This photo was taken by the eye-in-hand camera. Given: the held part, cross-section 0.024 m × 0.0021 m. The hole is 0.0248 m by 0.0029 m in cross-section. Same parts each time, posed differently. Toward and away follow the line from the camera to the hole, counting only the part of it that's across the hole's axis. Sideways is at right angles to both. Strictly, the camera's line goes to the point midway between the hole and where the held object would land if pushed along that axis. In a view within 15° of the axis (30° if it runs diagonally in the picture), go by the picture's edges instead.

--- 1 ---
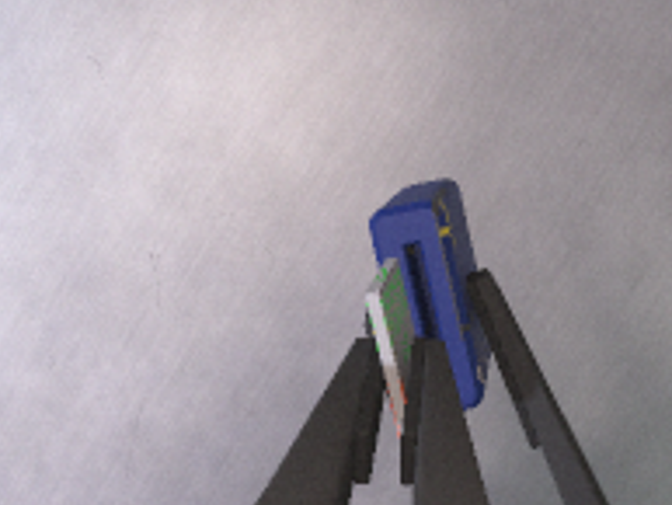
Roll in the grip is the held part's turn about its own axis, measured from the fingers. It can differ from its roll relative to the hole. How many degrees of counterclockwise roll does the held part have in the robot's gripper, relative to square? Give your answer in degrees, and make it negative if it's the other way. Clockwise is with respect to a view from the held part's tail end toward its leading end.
+14
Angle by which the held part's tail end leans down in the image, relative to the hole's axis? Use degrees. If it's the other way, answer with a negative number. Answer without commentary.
0
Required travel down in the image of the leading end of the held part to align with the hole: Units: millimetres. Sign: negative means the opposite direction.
+1
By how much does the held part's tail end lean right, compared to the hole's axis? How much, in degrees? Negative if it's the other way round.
+2
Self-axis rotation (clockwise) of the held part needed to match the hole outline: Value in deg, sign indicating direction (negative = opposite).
0

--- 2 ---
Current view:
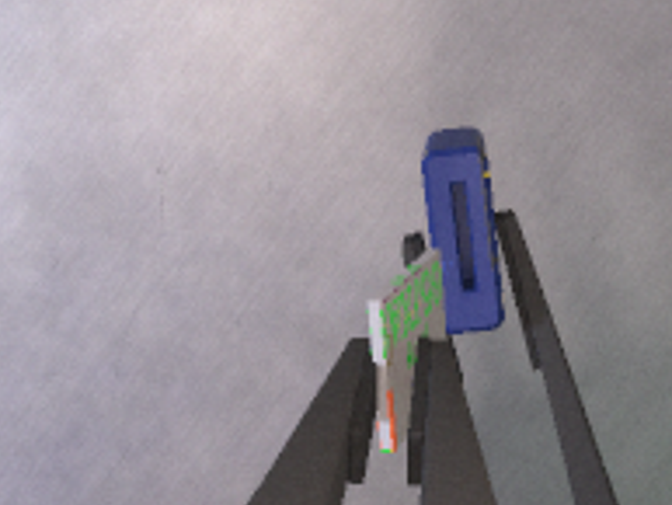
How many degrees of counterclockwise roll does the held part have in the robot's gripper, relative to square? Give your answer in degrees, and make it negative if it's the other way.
+5
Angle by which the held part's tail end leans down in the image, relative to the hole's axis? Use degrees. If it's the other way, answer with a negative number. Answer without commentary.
+3
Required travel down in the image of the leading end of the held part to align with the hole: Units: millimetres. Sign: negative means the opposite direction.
-2
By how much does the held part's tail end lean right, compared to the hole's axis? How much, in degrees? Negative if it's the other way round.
-15
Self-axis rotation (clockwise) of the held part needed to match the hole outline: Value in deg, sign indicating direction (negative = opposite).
-3

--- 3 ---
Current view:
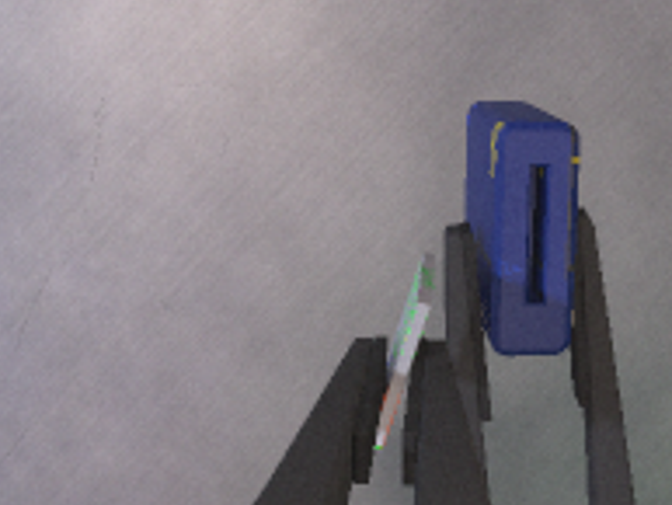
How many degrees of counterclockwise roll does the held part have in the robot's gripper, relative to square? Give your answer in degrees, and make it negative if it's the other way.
-17
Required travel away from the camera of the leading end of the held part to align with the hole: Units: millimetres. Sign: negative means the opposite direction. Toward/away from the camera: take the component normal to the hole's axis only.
-1
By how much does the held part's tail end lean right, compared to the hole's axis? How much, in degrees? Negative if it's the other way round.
-6
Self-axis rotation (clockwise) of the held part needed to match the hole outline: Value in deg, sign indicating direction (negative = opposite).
-17

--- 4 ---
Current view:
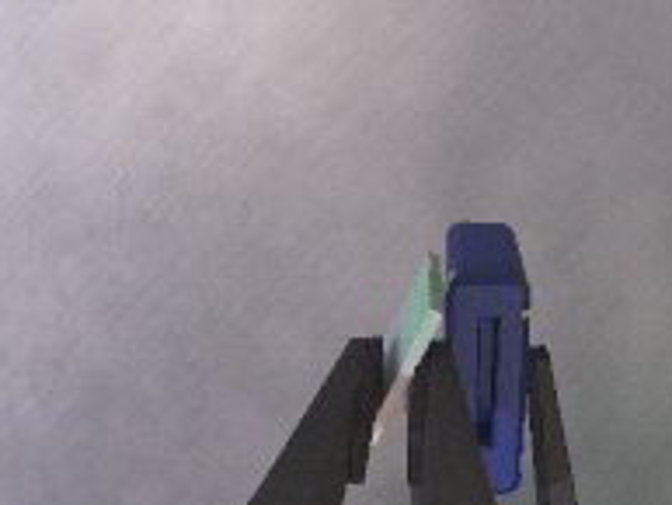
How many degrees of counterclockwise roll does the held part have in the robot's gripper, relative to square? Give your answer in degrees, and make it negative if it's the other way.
-25
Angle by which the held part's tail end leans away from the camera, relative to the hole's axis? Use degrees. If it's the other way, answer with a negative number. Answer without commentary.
+2
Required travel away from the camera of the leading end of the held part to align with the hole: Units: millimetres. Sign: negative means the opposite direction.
+15
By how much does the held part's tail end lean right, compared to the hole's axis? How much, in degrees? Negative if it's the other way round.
+1
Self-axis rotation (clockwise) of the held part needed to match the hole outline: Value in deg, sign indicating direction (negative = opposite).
-25

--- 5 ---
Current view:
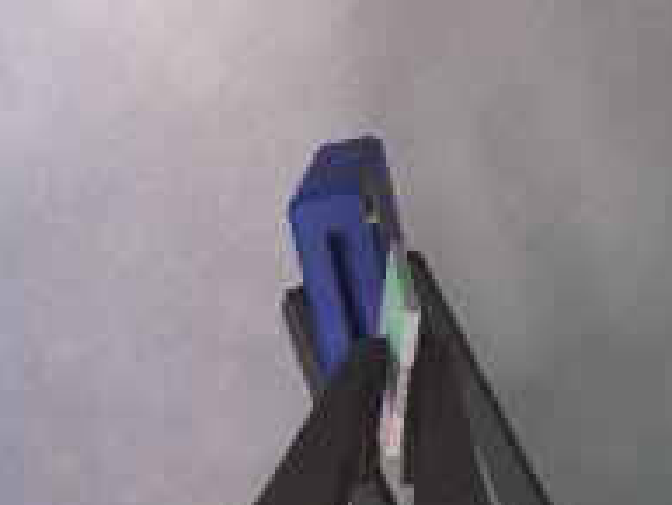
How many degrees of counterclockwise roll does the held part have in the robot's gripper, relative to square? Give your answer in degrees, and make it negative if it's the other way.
-7
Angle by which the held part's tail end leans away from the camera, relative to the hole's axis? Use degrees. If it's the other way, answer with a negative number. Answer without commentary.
+1
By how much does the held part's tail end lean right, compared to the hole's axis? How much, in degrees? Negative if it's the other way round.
+7
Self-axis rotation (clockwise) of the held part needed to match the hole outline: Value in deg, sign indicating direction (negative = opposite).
-19

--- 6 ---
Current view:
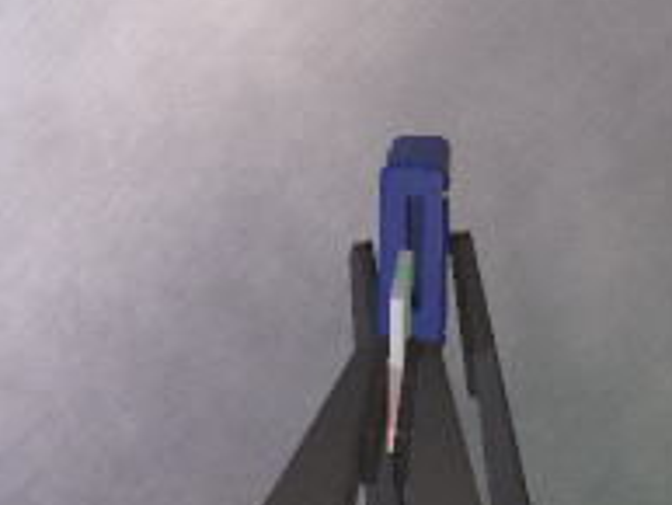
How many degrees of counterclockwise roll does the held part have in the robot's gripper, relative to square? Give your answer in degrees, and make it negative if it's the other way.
0
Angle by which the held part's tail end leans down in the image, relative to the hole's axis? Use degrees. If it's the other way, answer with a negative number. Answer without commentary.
0
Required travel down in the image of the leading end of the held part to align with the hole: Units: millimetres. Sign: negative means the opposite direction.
0
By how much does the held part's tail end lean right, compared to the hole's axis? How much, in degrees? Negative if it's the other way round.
0
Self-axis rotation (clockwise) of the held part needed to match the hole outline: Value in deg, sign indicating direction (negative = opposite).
0

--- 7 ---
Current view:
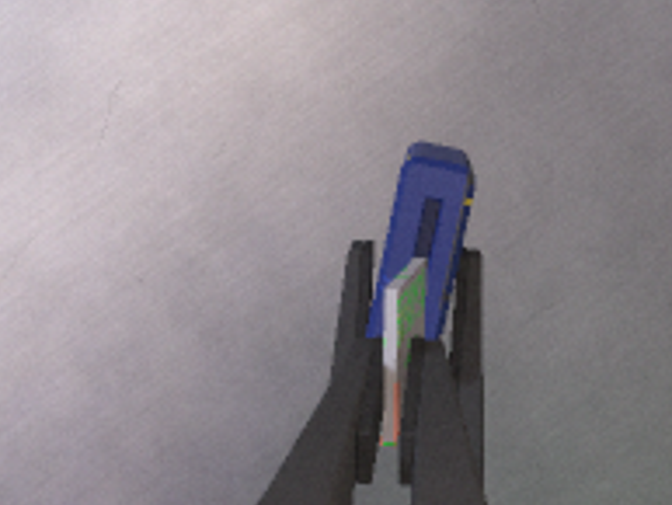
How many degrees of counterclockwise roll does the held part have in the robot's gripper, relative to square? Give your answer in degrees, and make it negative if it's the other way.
0
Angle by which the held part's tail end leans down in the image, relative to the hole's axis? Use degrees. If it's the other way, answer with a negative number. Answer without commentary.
-1
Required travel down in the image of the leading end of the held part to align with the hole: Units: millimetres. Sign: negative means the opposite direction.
-7
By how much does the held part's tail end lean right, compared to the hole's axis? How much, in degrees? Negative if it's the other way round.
-7
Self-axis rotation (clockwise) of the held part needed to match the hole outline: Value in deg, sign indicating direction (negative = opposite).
+11

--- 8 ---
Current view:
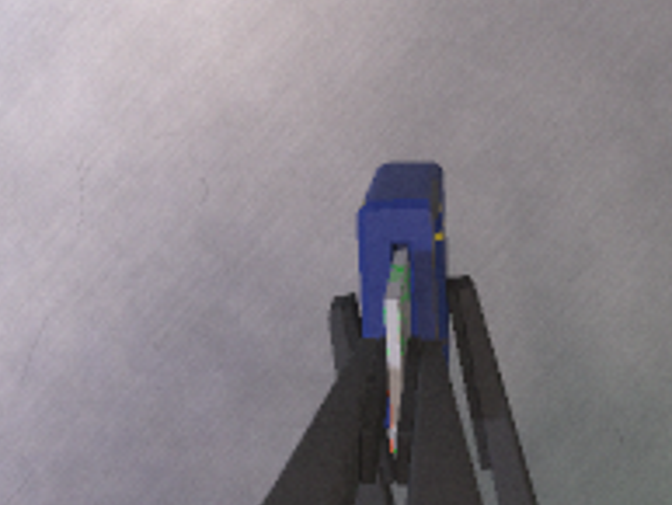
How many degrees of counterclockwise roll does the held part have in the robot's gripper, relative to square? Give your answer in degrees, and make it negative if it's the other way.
+3
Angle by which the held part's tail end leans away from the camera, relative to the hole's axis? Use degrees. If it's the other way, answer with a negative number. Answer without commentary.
0
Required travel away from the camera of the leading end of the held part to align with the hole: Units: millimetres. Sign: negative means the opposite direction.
0
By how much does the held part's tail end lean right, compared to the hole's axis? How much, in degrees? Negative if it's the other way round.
0
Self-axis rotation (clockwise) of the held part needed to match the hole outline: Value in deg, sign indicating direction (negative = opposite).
0
